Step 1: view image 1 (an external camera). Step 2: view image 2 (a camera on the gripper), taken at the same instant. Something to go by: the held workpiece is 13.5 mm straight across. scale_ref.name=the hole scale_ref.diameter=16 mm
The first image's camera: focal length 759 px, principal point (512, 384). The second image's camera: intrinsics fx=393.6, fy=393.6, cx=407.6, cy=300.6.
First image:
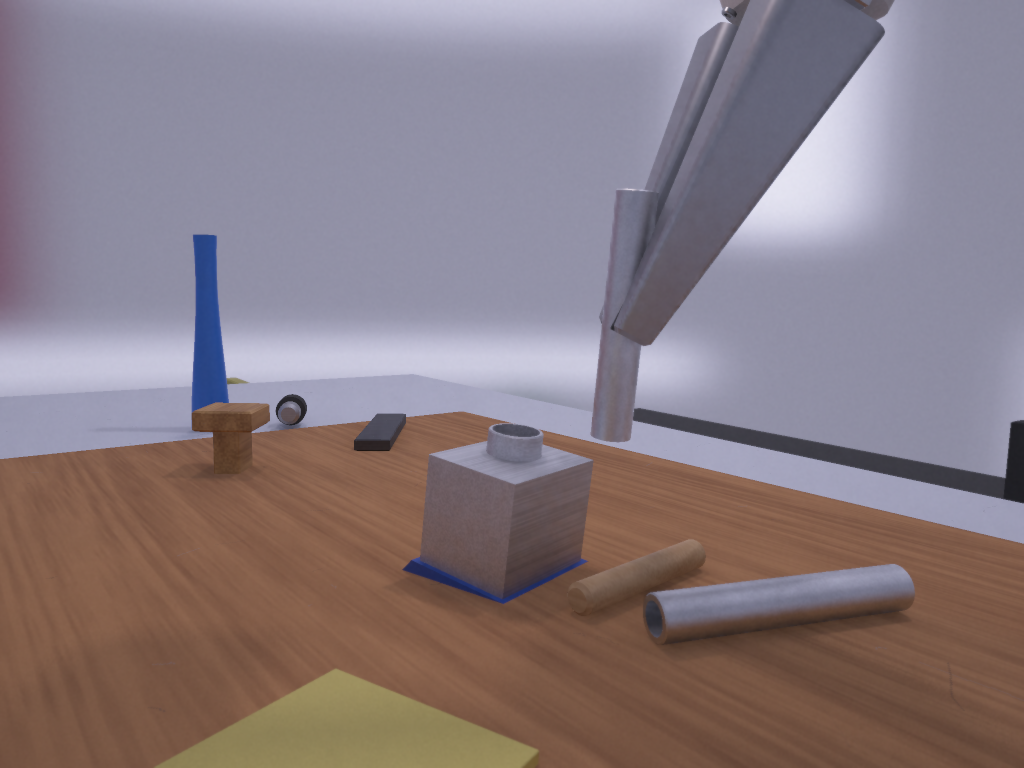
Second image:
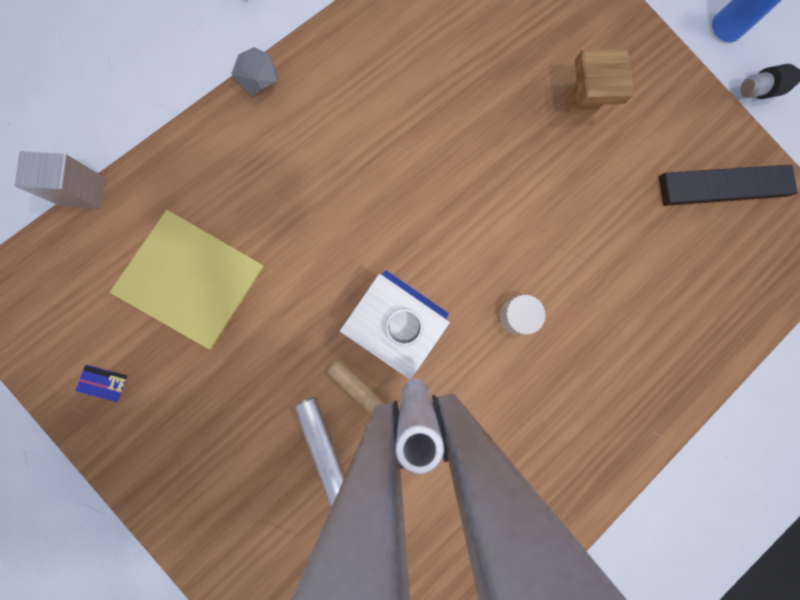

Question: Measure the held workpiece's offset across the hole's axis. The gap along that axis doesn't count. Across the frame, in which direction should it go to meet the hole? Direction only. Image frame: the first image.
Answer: left

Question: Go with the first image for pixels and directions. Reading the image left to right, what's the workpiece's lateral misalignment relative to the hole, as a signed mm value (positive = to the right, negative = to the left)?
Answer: +31.5 mm

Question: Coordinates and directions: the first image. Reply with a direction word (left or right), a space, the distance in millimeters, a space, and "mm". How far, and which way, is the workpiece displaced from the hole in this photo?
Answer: right 31.5 mm

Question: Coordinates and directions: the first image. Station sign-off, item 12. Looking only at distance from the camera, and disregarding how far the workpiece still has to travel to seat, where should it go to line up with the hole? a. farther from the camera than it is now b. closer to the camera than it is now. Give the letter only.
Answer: b

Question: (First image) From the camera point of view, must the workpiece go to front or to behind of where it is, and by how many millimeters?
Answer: To front, 6.4 mm
